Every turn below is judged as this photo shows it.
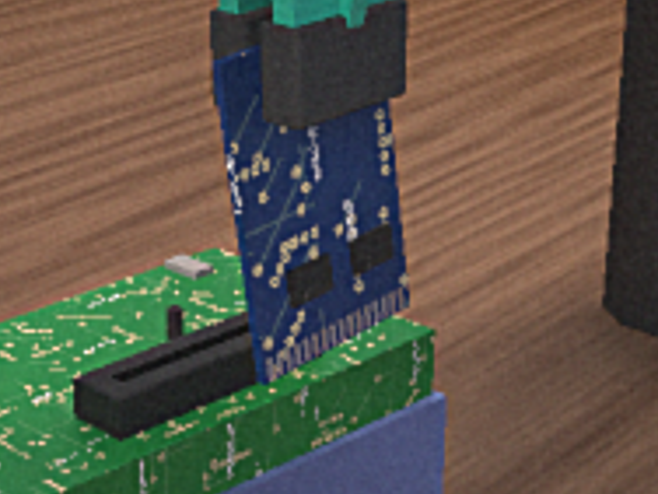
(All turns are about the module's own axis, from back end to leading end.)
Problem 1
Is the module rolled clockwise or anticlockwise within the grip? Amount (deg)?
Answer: Anticlockwise, 2°
